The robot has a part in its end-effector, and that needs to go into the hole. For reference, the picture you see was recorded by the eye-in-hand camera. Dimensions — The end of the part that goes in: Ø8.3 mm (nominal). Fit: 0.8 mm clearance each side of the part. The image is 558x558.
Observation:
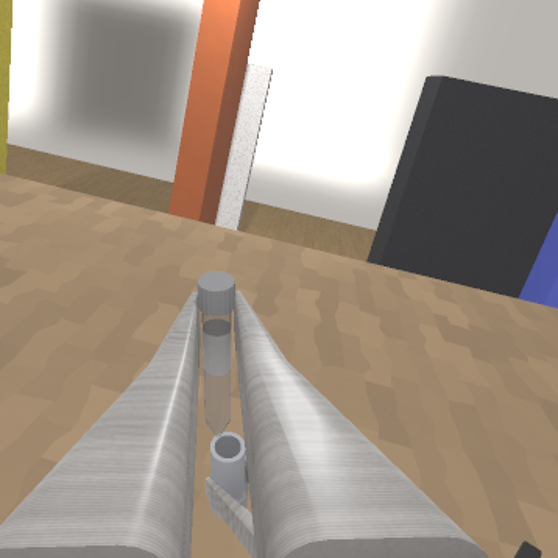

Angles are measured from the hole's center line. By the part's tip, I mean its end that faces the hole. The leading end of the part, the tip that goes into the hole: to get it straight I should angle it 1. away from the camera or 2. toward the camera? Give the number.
1
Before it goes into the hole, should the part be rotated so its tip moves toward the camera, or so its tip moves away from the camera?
It should be rotated so its tip moves away from the camera.
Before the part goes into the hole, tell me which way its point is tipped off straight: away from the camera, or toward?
Toward
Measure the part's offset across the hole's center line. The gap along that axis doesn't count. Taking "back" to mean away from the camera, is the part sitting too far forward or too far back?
too far forward
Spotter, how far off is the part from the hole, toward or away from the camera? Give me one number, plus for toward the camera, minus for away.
+12.2 mm
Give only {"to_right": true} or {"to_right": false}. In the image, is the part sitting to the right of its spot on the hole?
{"to_right": false}
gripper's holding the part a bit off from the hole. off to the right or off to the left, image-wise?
to the left
